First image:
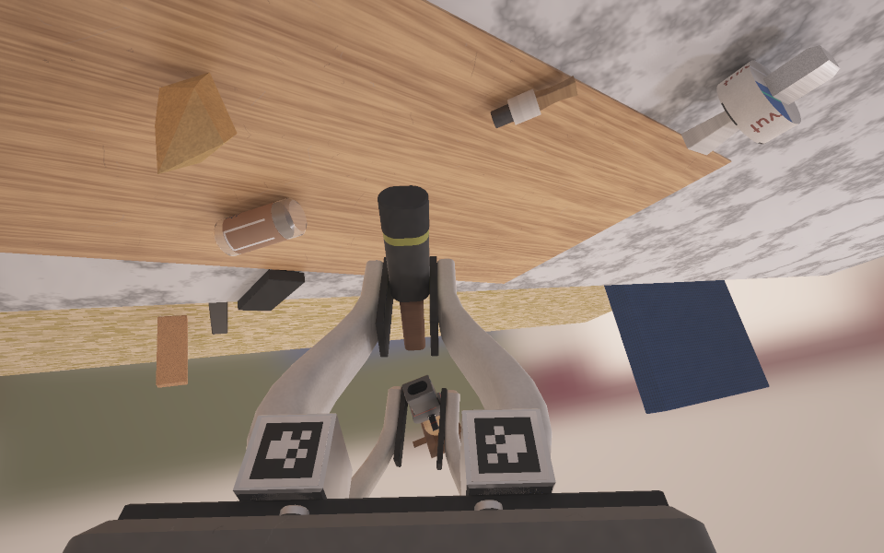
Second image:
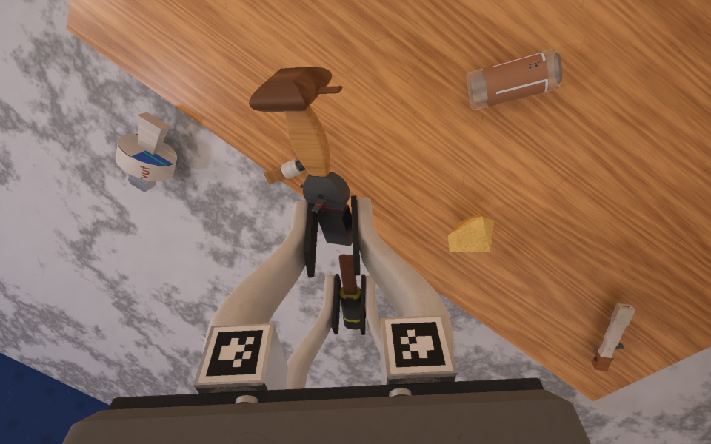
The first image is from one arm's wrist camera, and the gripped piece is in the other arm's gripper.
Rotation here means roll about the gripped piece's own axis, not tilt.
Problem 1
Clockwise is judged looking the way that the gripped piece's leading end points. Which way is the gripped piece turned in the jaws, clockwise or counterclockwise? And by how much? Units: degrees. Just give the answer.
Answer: 23 degrees clockwise
